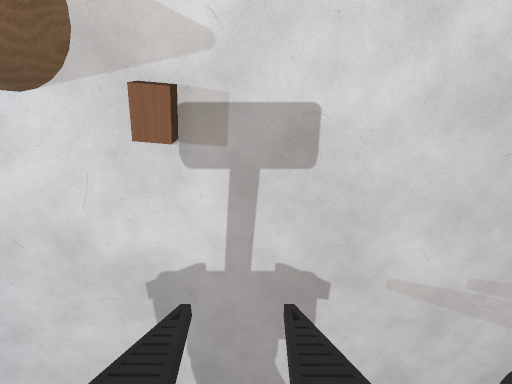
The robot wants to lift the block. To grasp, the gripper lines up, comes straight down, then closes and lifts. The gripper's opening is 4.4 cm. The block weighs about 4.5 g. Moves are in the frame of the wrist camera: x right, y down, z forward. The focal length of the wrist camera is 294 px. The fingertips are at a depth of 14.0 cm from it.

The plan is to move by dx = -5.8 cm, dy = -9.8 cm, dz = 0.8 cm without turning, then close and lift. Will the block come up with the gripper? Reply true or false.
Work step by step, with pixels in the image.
Open fingertips: [79, 109] and [166, 109]
Their height above the table: 0.9 cm
Way in: a finger hits the block at [170, 102].
Answer: false

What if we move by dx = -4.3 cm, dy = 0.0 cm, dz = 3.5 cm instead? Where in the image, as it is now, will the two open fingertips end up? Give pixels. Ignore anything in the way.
[131, 286] and [205, 286]

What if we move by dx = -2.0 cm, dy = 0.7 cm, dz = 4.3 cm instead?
[174, 294] and [244, 294]

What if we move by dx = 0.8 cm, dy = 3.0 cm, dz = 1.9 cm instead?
[212, 351] and [294, 351]

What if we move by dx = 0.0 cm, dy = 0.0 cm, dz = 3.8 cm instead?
[204, 285] and [277, 285]
